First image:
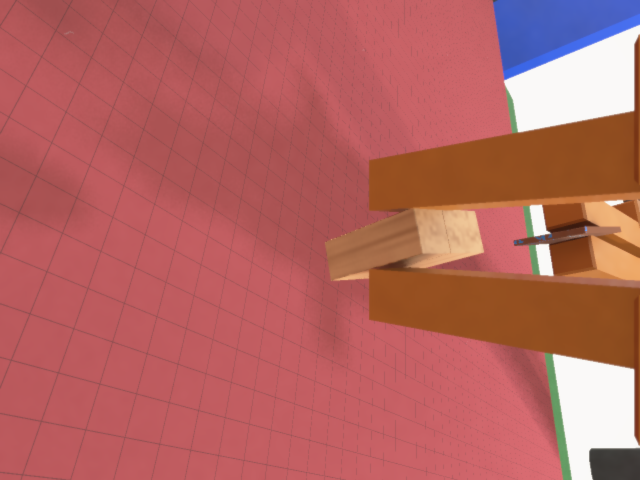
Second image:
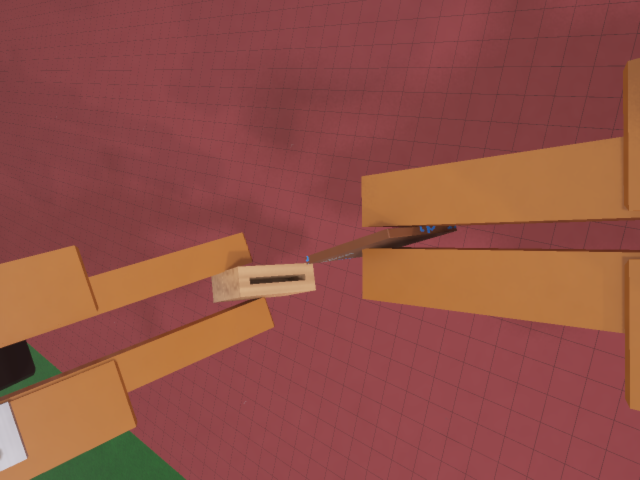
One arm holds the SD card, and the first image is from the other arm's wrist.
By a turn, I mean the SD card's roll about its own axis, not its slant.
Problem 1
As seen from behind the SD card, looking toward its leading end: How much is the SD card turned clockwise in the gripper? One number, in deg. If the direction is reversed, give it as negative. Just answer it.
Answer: -4
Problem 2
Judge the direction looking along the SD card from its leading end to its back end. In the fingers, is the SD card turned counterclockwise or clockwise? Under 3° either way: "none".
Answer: clockwise
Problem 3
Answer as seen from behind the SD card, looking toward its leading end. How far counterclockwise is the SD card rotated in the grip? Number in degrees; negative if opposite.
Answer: 4
